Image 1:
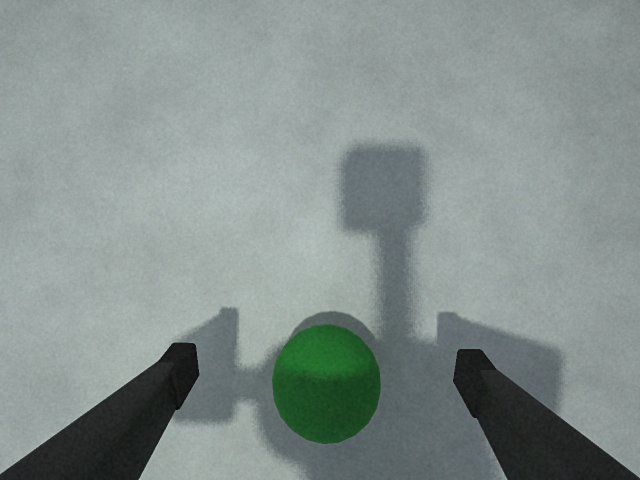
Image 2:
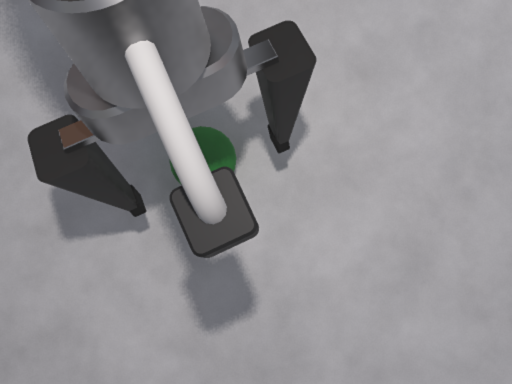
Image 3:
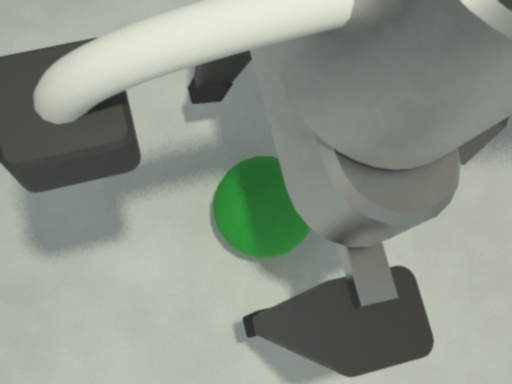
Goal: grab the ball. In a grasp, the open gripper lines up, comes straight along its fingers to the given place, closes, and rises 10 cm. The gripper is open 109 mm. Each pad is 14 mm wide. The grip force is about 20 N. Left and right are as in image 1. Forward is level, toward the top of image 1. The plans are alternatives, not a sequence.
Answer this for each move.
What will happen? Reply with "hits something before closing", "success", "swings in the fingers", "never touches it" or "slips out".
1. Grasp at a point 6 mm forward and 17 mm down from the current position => slips out
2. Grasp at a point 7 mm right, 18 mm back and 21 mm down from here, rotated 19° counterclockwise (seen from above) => success
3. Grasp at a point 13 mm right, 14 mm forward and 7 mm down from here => never touches it
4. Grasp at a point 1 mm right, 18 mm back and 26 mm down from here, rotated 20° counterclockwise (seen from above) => success
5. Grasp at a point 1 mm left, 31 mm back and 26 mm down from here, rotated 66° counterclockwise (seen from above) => success
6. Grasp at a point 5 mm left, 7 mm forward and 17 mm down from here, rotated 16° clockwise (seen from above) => slips out
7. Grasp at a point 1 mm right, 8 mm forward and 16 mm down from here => slips out
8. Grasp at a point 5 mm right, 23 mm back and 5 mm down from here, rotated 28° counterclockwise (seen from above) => slips out
